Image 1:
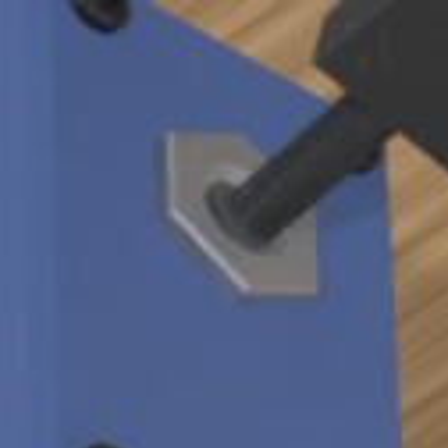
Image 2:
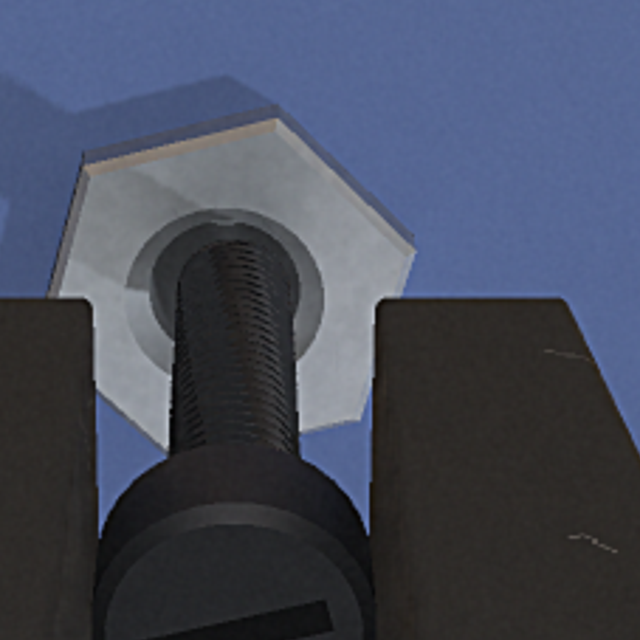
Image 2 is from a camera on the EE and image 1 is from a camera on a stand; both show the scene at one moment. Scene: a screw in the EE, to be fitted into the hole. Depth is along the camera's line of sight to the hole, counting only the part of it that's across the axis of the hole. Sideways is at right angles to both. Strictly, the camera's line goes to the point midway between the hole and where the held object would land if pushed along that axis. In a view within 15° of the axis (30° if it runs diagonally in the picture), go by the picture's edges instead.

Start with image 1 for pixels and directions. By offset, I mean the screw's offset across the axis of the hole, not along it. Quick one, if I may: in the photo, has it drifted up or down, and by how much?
Down, 1 mm
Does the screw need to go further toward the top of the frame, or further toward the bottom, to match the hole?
Further toward the top
